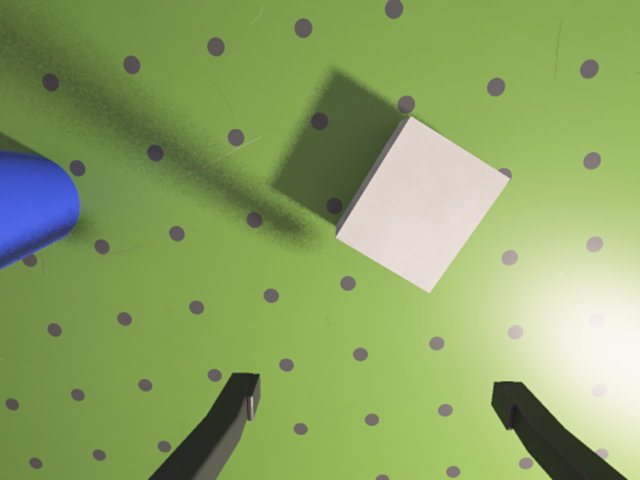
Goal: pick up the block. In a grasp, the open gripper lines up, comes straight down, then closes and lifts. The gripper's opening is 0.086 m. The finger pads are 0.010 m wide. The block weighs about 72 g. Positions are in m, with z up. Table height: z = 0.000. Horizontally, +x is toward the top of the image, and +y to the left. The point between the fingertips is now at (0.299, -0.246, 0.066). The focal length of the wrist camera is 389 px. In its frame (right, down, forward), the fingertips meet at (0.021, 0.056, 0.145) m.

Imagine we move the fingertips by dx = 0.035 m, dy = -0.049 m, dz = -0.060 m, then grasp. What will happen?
A finger hits the block on the way in.

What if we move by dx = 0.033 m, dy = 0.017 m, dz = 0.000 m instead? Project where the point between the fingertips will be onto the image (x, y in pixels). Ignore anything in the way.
(328, 306)

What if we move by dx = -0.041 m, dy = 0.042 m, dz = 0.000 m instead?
(267, 477)

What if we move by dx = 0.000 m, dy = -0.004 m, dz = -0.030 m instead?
(378, 349)

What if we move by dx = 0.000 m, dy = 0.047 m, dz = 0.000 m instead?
(251, 385)

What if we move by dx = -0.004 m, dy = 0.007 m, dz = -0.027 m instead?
(352, 359)

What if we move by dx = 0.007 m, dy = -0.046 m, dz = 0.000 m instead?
(503, 375)

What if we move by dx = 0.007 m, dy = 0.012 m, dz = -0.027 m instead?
(341, 337)

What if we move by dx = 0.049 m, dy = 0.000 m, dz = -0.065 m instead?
(365, 225)
